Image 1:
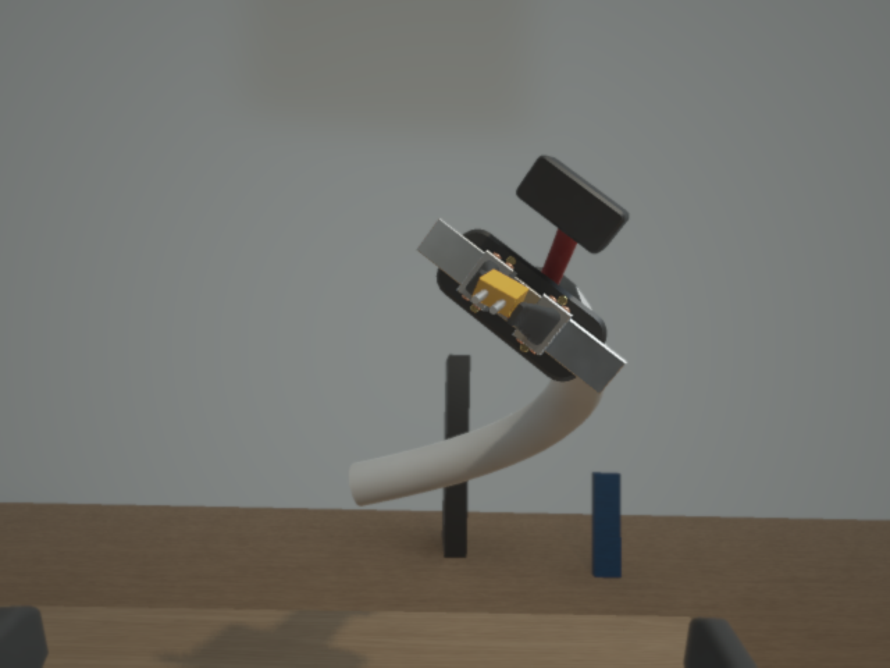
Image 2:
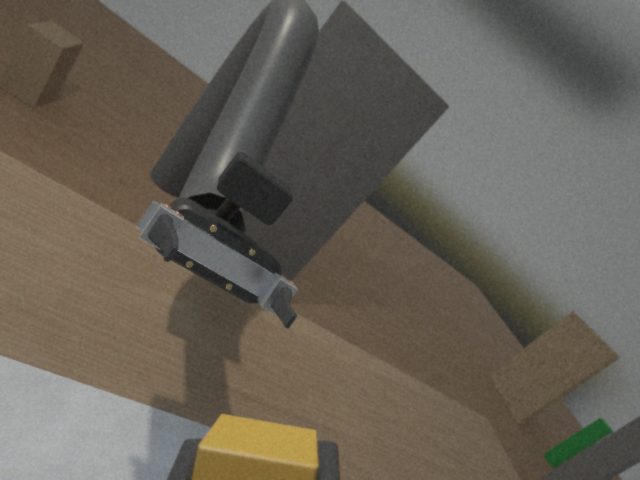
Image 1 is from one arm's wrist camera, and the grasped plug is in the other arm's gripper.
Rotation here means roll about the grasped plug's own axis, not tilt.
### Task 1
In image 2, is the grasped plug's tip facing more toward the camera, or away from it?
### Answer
Away

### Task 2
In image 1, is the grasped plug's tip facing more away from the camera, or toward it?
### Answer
Toward

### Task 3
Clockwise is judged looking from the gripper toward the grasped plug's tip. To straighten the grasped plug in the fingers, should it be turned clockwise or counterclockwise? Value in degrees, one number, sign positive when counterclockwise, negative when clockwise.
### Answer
9

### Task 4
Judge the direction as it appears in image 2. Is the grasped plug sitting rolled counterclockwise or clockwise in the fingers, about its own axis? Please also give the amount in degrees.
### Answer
Clockwise, 9°
